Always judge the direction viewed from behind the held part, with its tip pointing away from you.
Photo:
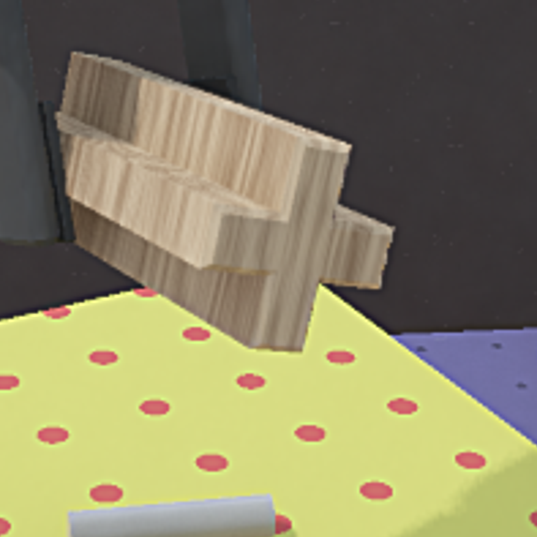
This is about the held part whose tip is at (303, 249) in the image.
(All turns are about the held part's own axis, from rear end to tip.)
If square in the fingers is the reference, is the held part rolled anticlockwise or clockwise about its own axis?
Anticlockwise
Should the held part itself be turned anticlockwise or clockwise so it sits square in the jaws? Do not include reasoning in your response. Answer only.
Clockwise
